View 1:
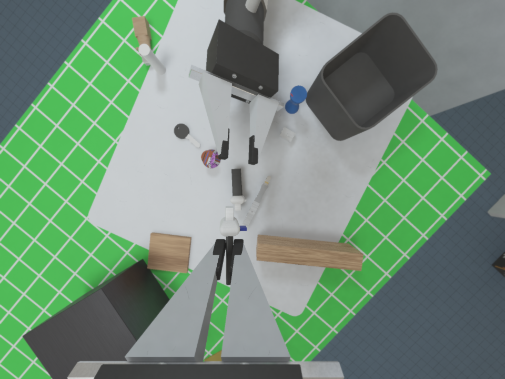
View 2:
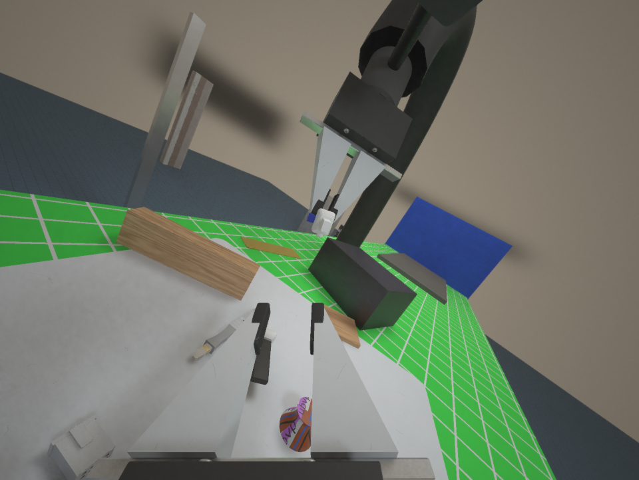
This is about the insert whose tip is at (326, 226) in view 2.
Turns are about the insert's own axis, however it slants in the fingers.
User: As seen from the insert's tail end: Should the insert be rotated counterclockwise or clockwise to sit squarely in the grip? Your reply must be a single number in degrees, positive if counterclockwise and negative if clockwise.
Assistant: 10

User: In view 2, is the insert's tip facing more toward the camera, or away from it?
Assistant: toward
